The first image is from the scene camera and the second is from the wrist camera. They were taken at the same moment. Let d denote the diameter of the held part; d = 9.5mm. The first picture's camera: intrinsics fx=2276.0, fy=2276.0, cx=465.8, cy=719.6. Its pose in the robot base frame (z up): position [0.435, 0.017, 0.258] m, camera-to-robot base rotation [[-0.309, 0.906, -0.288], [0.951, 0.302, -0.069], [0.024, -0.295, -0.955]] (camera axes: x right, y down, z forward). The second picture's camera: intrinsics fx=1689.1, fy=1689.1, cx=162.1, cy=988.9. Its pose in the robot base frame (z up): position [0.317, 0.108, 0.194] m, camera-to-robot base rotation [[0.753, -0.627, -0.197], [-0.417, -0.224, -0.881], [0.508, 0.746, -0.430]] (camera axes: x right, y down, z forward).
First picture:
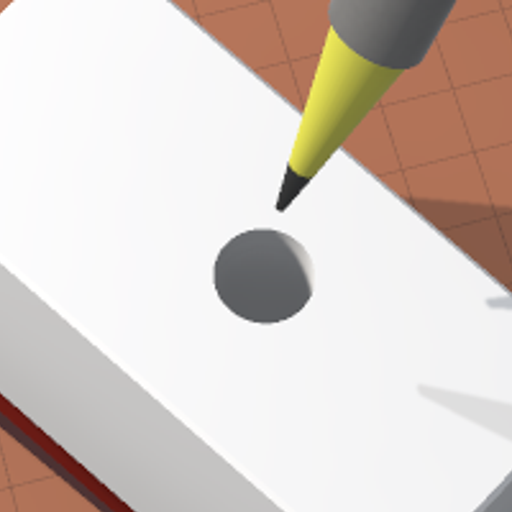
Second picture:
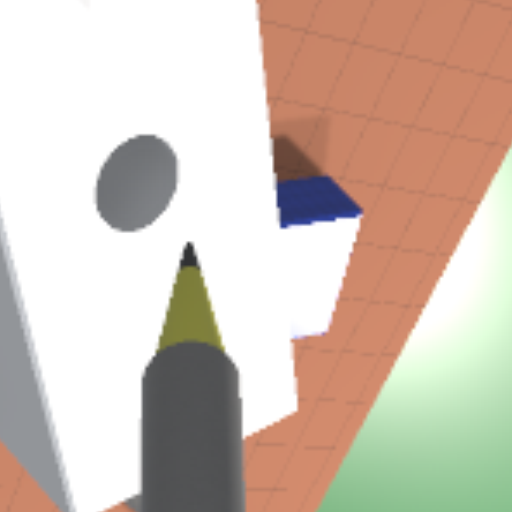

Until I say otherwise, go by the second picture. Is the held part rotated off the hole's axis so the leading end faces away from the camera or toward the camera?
away
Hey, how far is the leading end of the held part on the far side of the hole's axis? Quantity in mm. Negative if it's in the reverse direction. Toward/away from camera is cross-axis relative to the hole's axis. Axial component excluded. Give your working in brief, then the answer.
The second picture: leading end at [188, 246], hole at [137, 184]
The first picture: leading end at [279, 208], hole at [264, 275]
Let g be the gap along the axis, d the offset away from the second picture's camera, and s the offset downward in the second picture
s ≈ 1.1 mm
In the second picture it looks 7.8 mm out along the axis: 0.63 g + 0.78 d = 7.8
In the first picture it looks 1.1 mm across the axis (right is positive): -0.99 d + 0.1 s = 1.1
Solving: g = 13.6 mm, d = -1.0 mm
Final answer: -1.0
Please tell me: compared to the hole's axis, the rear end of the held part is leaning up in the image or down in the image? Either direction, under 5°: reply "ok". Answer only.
down
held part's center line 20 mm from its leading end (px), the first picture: [365, 52]
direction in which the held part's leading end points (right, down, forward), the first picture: [-0.44, 0.53, 0.72]
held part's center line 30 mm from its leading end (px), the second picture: [191, 434]
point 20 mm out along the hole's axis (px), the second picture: [233, 270]
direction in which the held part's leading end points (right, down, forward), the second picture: [0.00, -0.83, 0.56]
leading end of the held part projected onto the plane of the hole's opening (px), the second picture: [125, 188]
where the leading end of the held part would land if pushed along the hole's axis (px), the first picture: [275, 267]
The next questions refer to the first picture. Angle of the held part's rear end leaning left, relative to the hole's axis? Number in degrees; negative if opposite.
-19
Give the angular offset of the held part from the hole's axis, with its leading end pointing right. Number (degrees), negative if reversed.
-19
